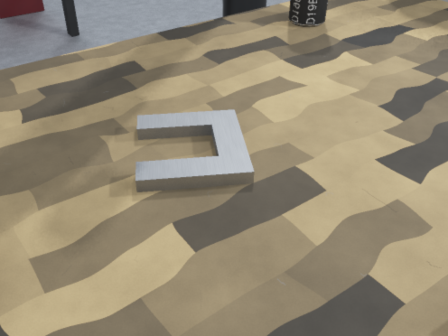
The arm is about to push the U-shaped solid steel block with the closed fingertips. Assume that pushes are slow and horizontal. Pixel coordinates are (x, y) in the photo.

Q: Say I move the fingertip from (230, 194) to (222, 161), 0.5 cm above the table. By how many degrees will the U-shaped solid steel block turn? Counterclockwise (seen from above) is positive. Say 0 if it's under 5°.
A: 10
